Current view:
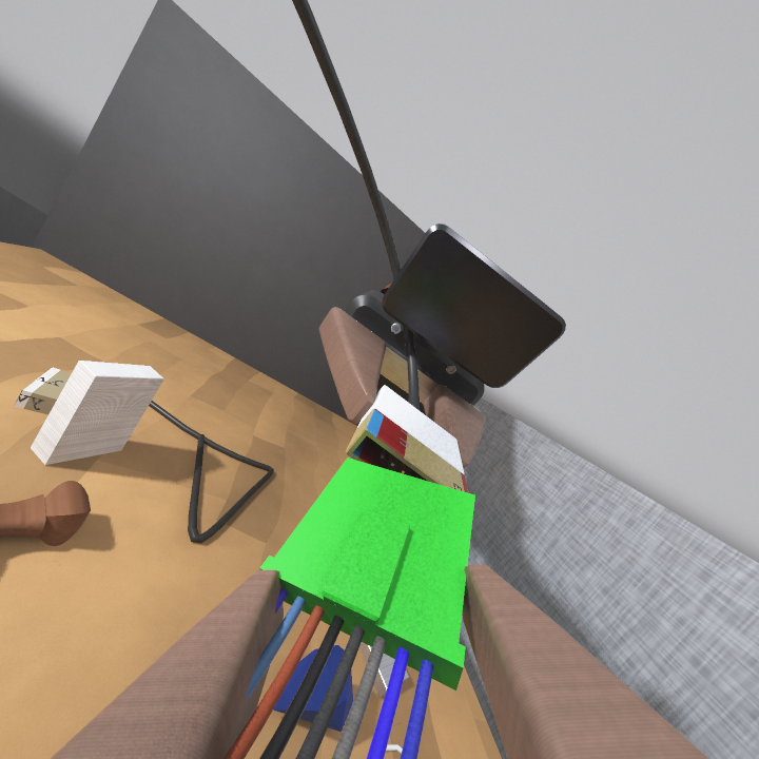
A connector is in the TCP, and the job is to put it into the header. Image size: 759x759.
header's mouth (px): (407, 480)
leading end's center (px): (406, 483)
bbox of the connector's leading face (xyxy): [348, 456, 475, 514]
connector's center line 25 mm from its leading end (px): (352, 614)
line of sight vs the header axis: 36°
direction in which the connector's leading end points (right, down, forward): [0.37, -0.40, 0.84]
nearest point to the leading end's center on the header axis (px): (406, 492)
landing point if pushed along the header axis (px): (407, 472)

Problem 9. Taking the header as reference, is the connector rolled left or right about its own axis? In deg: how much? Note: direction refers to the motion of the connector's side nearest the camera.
left, 33°

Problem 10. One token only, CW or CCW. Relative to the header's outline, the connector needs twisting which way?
CW

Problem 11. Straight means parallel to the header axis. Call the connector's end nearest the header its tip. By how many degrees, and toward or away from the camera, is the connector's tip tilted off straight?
9 degrees, toward the camera.

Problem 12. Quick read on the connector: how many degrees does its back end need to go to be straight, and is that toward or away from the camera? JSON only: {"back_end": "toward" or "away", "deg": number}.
{"back_end": "toward", "deg": 9}

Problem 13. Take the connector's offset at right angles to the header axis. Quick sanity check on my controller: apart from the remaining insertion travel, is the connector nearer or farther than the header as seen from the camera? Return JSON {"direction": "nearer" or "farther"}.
{"direction": "nearer"}

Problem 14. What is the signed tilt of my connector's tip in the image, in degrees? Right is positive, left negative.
13°
